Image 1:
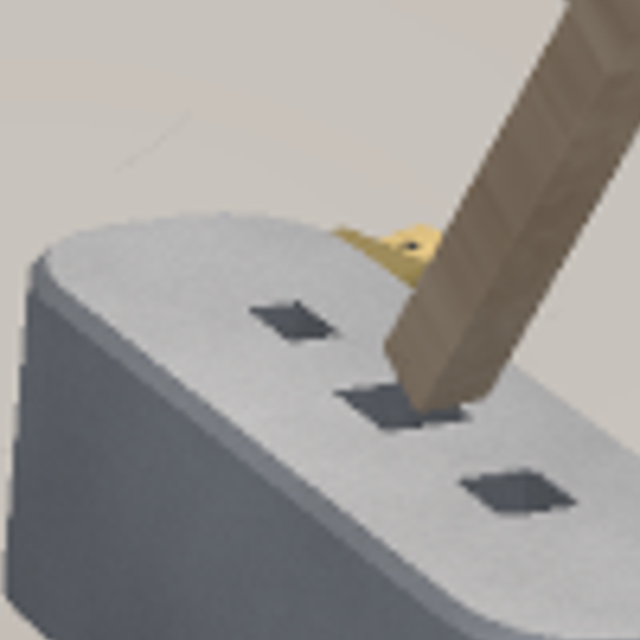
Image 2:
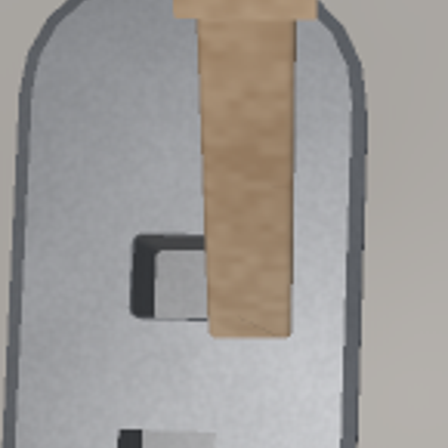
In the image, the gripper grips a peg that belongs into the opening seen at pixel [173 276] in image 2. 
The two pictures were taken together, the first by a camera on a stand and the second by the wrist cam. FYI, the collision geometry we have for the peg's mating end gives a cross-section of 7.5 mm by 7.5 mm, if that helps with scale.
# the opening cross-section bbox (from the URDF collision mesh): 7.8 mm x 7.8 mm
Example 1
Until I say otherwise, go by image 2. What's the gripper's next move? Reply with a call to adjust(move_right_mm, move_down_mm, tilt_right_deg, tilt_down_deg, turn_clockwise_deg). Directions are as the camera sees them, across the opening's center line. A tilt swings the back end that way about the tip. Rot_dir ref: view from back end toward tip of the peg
adjust(-7.9, -3.1, -2, 30, 2)
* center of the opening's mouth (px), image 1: x=517, y=492
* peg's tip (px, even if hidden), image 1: x=433, y=374
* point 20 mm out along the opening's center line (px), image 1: x=543, y=276
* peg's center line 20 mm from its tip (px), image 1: x=514, y=229
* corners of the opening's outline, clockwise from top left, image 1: x=455, y=480, x=532, y=468, x=580, y=504, x=502, y=516
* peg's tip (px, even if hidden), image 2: x=250, y=305
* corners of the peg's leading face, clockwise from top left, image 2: x=215, y=274, x=287, y=275, x=286, y=336, x=213, y=336
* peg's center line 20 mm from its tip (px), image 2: x=249, y=178
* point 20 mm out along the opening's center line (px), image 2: x=154, y=265
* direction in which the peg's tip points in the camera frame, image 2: [-0.03, 0.60, 0.80]
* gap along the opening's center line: 10.9 mm
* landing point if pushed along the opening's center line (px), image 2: x=256, y=309
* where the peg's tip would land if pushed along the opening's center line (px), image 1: x=420, y=491
